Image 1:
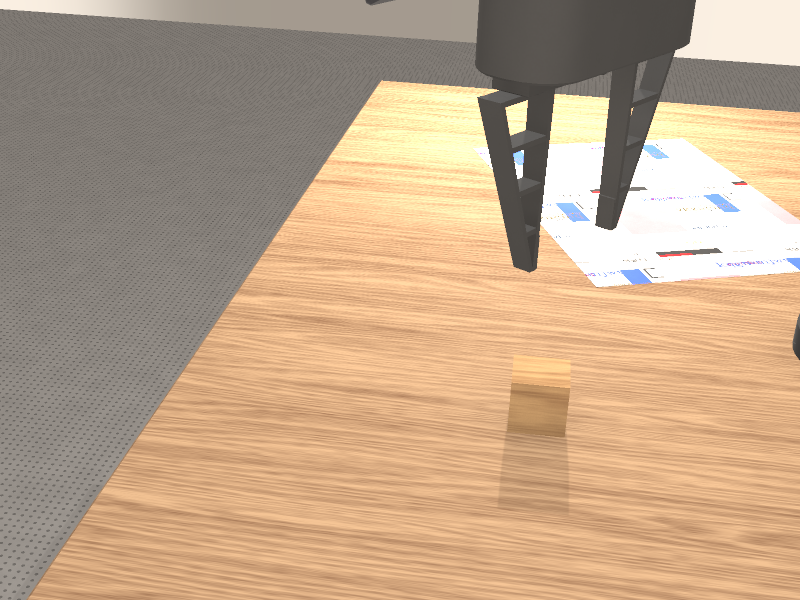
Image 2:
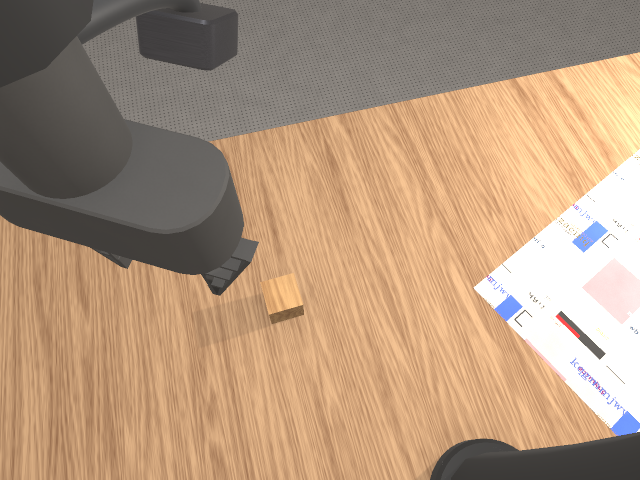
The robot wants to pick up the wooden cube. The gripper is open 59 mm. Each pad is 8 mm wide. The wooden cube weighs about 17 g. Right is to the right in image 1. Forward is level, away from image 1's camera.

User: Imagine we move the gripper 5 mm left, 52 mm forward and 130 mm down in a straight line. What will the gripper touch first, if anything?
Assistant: The wooden cube
